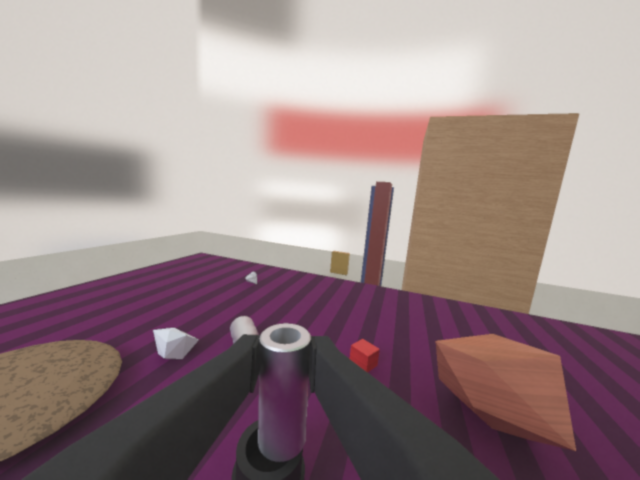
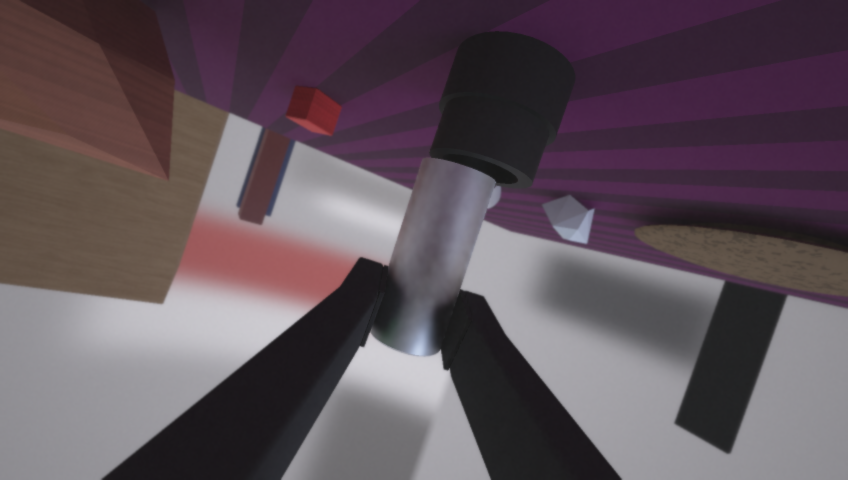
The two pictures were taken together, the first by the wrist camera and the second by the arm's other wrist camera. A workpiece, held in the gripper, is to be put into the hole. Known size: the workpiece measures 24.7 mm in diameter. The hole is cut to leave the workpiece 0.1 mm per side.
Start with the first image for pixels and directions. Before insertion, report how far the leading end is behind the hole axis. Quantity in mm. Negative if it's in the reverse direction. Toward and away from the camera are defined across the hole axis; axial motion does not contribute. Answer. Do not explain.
2

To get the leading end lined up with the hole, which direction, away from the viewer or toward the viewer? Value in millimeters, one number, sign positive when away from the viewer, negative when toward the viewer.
-2

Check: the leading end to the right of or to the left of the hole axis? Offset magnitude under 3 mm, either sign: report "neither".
Right

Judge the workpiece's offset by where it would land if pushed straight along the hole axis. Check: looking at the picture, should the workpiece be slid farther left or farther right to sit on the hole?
Farther left

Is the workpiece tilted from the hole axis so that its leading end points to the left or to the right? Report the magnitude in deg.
Right, 1°

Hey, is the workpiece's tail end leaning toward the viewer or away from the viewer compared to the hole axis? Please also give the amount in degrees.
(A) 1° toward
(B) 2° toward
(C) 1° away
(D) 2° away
D

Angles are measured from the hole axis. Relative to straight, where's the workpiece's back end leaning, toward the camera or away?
It's leaning away from the camera.
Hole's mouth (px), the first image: [270, 445]
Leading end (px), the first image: [282, 437]
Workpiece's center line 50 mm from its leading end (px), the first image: [285, 349]
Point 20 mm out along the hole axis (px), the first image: [272, 412]
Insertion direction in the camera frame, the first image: [-0.07, 0.98, 0.19]
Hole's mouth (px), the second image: [479, 169]
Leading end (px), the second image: [458, 171]
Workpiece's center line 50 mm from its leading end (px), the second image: [411, 317]
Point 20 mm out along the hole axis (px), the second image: [459, 229]
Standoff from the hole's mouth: 2 mm
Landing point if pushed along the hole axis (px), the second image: [461, 164]
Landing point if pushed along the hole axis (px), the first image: [282, 441]

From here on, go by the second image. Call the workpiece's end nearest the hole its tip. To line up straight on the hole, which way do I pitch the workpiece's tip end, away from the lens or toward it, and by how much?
Away from the lens, 2°

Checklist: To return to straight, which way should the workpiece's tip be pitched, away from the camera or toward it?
The tip should be pitched 2° away from the camera.
